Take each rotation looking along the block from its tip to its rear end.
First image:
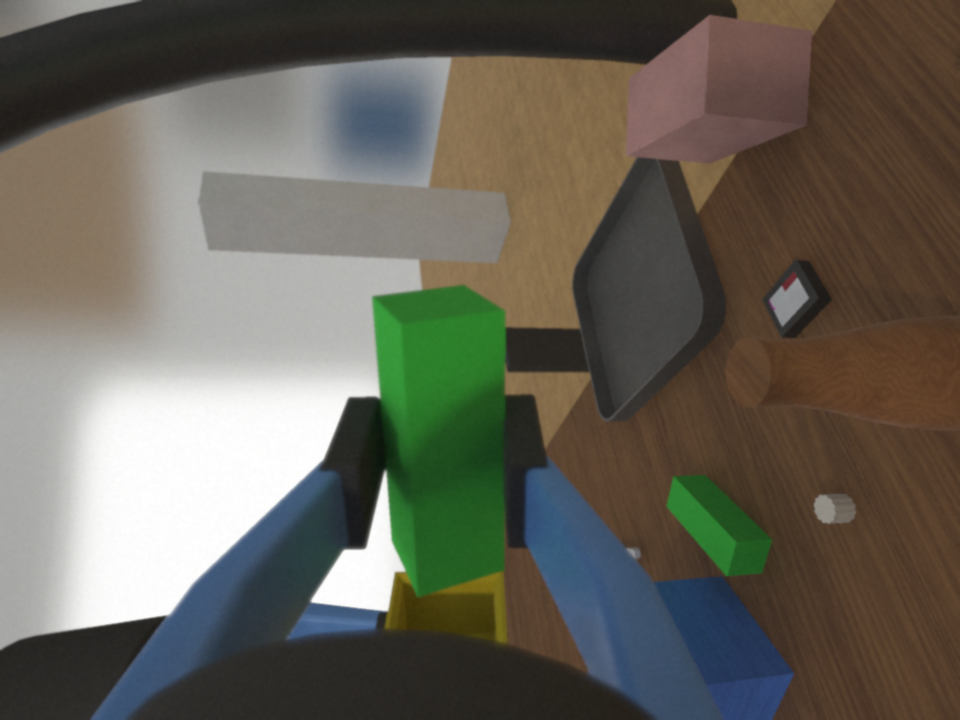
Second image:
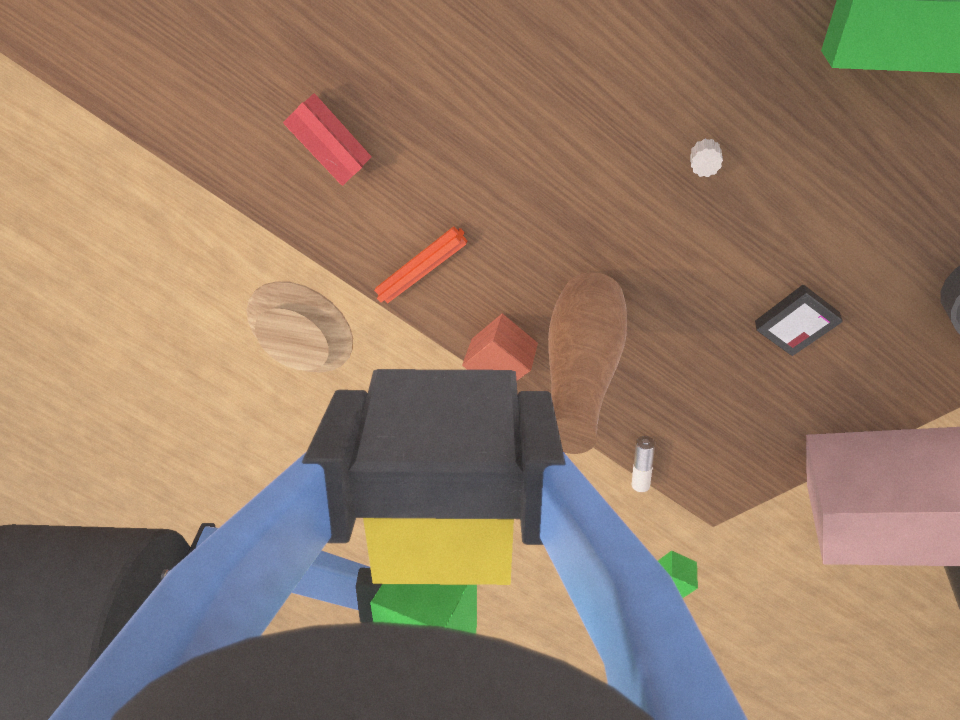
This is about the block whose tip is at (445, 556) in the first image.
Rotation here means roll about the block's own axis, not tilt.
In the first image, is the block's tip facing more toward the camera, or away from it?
away

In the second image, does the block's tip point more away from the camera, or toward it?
toward

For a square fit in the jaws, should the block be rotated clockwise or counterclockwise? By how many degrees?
23° counterclockwise

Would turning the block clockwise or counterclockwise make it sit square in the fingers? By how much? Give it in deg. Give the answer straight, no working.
23° counterclockwise
